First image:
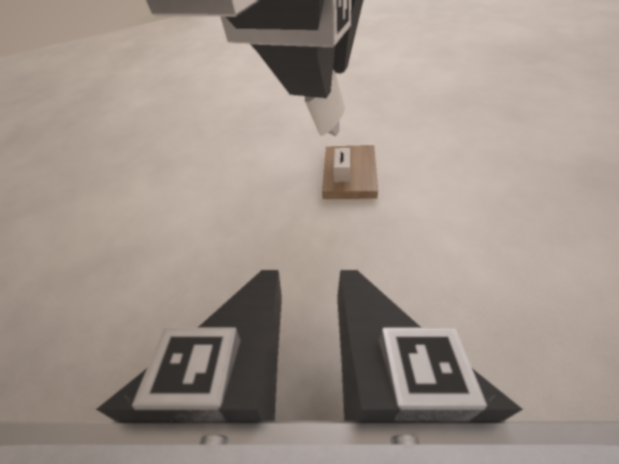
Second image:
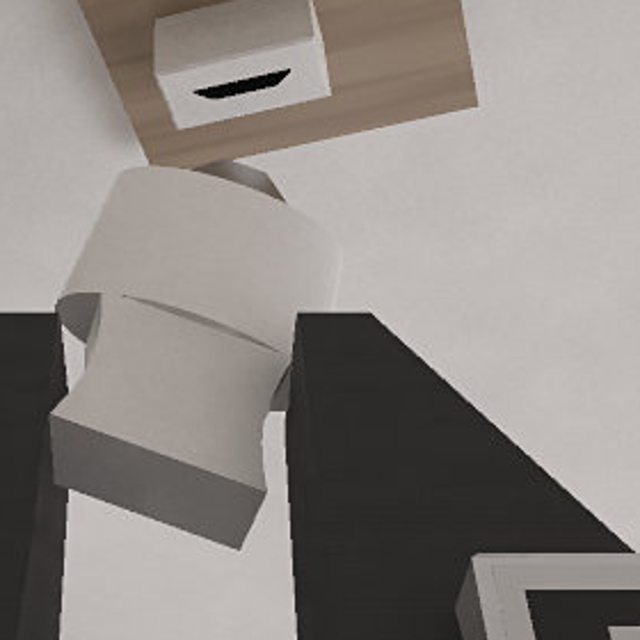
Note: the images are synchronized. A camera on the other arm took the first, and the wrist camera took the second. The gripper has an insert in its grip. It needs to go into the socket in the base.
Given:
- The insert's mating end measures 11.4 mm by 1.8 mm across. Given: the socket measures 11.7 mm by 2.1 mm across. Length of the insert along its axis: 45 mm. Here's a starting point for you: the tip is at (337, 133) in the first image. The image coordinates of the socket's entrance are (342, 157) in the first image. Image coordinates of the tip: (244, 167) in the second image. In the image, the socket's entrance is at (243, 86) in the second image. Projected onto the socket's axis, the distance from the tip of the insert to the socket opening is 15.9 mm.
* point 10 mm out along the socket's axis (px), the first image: (341, 142)
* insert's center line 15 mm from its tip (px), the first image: (329, 110)
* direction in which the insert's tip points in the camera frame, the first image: [0.36, 0.48, 0.80]
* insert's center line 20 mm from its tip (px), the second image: (208, 282)
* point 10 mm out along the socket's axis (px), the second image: (246, 144)
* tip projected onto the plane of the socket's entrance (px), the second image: (238, 72)
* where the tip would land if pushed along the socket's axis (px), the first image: (338, 157)

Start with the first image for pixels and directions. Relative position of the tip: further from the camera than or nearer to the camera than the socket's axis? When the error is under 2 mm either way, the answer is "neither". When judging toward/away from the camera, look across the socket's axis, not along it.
neither

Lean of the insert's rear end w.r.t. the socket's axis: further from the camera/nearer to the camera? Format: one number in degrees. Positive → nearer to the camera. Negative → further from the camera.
7.9

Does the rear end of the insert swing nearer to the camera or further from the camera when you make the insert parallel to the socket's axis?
further

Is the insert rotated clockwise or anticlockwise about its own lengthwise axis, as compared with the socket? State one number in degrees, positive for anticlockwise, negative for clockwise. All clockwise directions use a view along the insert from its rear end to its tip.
-31.1

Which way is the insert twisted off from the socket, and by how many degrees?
Clockwise, 31.1°

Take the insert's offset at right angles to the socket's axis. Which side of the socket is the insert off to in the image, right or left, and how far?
Left, 2 mm

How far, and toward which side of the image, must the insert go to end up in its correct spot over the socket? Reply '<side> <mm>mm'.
right 2mm

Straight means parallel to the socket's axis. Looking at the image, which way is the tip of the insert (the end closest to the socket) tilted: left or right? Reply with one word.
right

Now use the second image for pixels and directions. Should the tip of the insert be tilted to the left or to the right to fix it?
The tip should be tilted to the left.

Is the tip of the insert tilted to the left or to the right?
The tip is tilted to the right.
